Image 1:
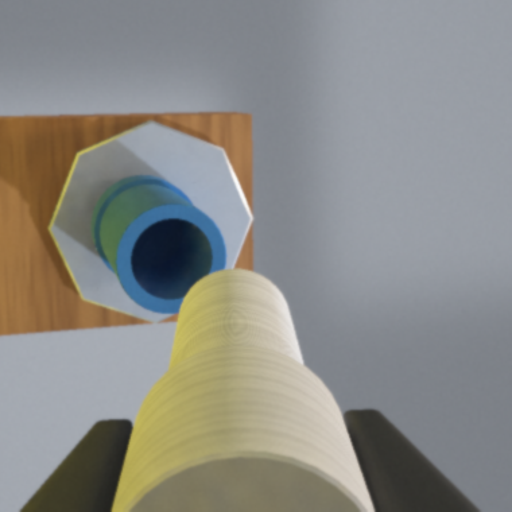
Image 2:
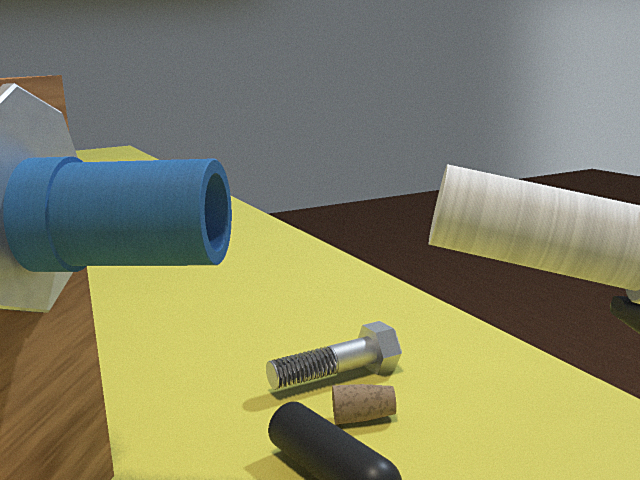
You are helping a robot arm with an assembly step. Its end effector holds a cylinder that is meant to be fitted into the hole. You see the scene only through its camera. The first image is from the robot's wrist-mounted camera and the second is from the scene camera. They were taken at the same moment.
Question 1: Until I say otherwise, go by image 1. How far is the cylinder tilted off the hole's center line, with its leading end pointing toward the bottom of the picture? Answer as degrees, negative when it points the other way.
-1
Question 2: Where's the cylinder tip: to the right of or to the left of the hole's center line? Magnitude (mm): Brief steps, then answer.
Leading end at (234, 323), hole at (172, 259)
Gap along the axis ≈ 71.2 mm
Pushed straight in, it lands at (176, 259)
Its miss has a component of 4.2 px to the right
Scale that way ≈ 3.2 px/mm
Offset = 4.2 / 3.2 = 1.3 mm
Answer: 1.3 mm right
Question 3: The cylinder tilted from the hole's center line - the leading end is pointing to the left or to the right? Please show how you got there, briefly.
Leading end at (234, 323)
50 mm back along its center line: (237, 412)
If it were straight, that would be at (308, 405)
The difference has a component of 68.6 px to the left
At about 5.74 px/mm, that's 68.6 / 5.74 = 12.0 mm
Its tail end leans asin(12.0 / 50) = 14° that way, so its leading end points to the right
Answer: Right
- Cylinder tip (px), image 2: (437, 204)
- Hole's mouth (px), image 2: (217, 212)
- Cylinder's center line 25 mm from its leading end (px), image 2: (518, 222)
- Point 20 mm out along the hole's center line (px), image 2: (276, 211)
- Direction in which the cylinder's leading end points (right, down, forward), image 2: [-0.97, -0.22, 0.10]
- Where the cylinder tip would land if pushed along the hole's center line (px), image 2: (216, 208)
